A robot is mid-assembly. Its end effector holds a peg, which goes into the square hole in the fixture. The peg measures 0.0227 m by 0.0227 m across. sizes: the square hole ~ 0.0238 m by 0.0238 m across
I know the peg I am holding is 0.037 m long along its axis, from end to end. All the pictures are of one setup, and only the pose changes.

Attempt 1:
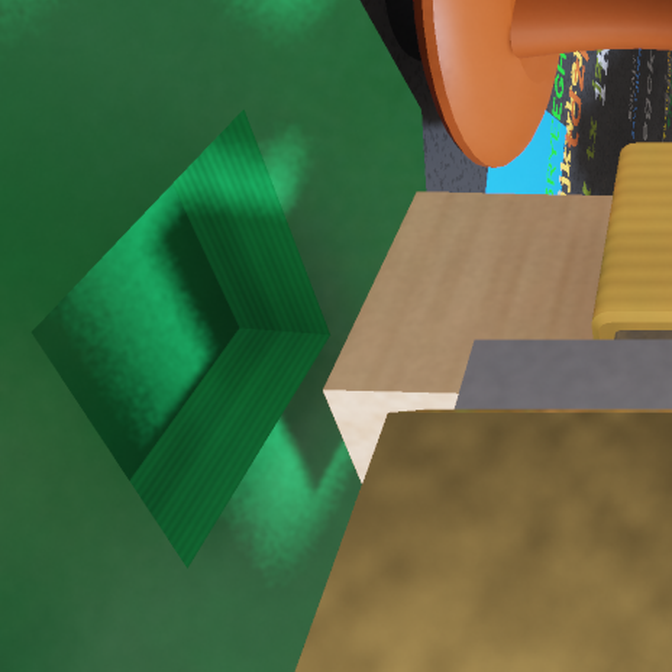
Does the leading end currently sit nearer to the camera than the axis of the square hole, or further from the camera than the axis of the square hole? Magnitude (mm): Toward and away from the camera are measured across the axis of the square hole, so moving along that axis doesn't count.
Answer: further, 13.3 mm
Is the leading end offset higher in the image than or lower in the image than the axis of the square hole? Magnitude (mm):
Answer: lower, 2.2 mm
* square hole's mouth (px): [216, 333]
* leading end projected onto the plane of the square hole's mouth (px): [305, 369]

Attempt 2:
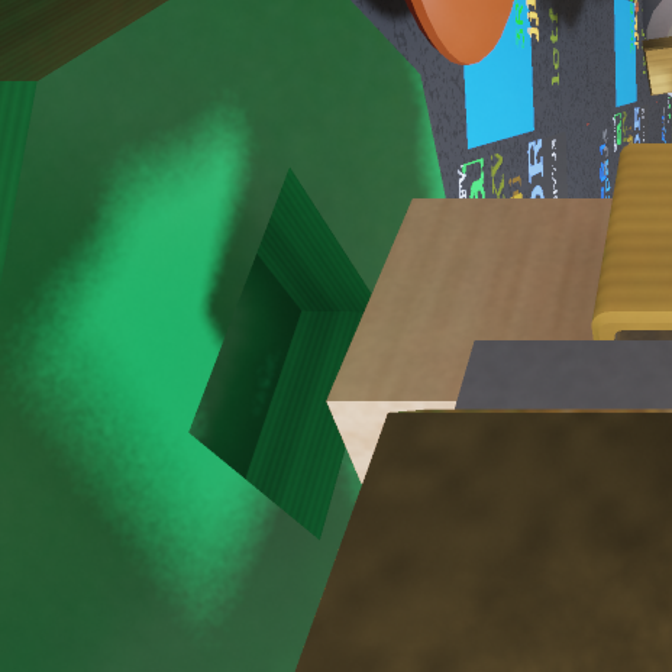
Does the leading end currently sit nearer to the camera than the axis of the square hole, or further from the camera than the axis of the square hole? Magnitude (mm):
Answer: nearer, 0.9 mm
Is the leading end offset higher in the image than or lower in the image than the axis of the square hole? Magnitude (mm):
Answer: lower, 2.0 mm
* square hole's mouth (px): [305, 360]
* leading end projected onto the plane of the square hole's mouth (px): [298, 384]

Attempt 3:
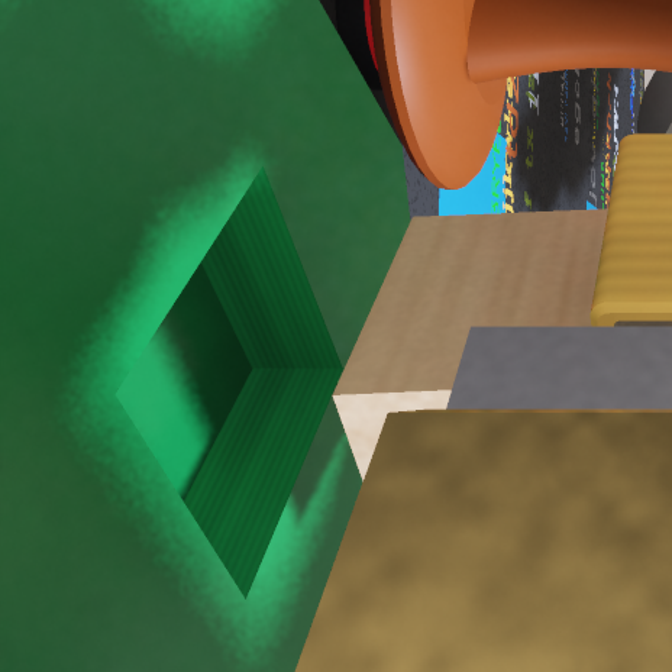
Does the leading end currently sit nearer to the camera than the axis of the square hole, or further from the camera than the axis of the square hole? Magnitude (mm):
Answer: further, 6.6 mm
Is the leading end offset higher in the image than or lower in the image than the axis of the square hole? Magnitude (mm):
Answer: lower, 1.9 mm
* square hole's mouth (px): [254, 378]
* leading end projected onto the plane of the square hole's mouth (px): [291, 402]

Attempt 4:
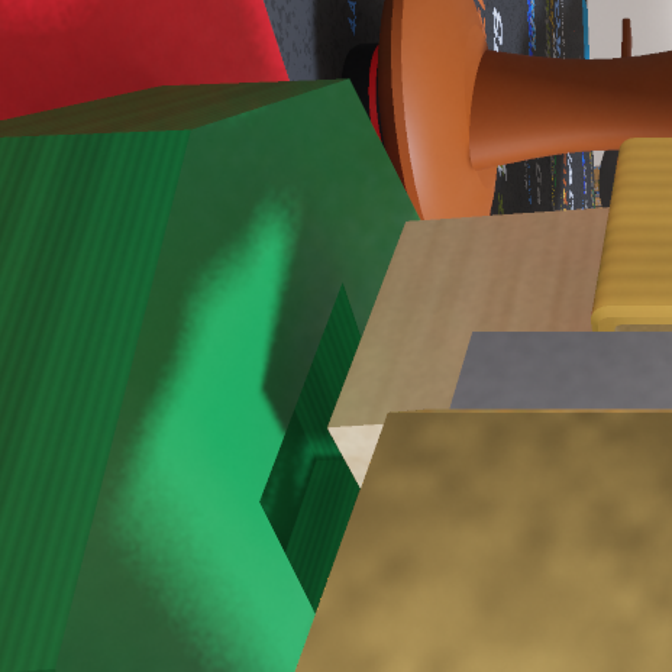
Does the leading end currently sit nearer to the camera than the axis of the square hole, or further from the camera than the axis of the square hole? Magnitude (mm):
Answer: nearer, 2.6 mm
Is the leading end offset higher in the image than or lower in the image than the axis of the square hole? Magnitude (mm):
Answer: higher, 5.4 mm
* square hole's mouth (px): [344, 474]
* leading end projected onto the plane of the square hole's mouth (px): [334, 411]

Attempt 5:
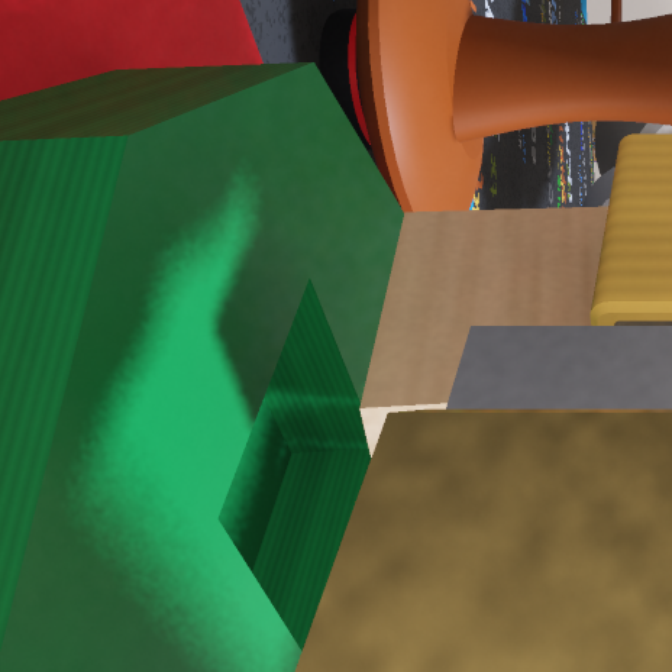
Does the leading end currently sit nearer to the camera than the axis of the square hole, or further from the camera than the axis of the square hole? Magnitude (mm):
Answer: nearer, 5.2 mm
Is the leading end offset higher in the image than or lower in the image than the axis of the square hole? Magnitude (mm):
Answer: higher, 5.1 mm
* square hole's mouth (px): [314, 476]
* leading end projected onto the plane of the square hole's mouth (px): [290, 414]

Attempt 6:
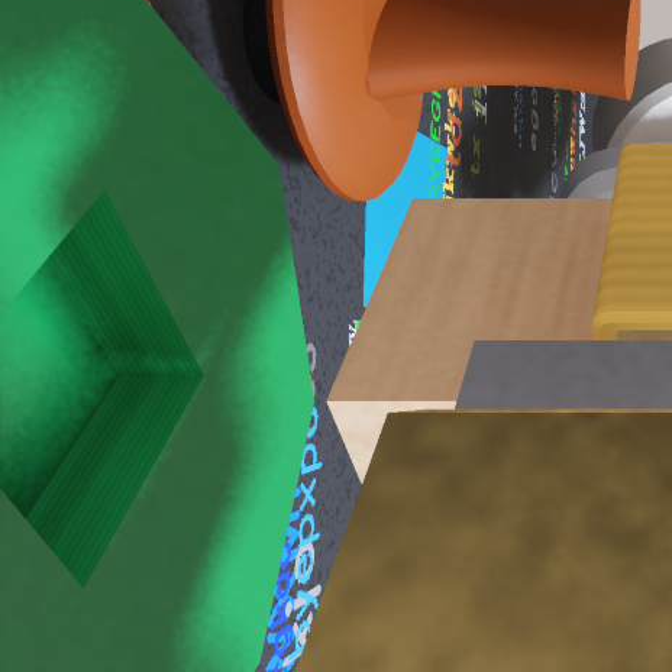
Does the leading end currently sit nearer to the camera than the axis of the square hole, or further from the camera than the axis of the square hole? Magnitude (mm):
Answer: 0.0 mm
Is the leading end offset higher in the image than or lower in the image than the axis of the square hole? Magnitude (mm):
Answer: 0.0 mm
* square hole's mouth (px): [94, 386]
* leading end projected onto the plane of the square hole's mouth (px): [94, 386]

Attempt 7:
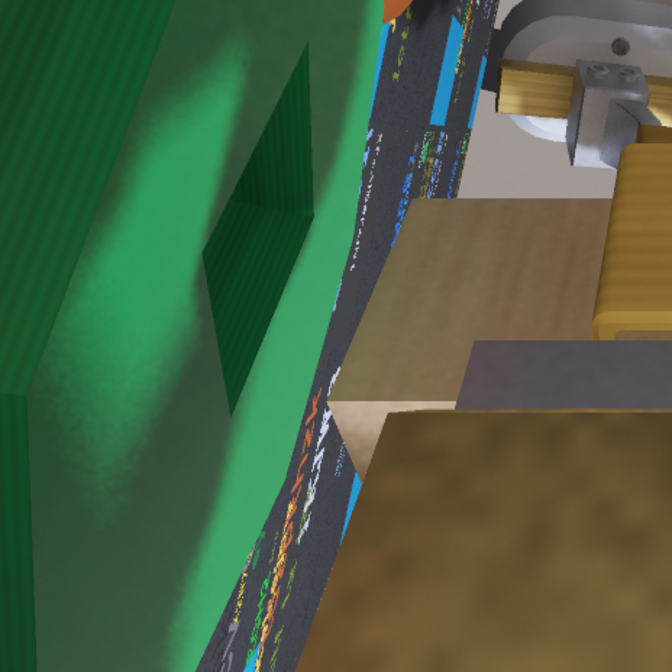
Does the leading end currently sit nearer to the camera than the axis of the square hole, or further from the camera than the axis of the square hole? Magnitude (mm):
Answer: nearer, 3.4 mm
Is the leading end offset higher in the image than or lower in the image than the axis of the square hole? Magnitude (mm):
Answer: lower, 10.7 mm
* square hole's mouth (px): [268, 231]
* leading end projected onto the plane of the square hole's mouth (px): [226, 354]
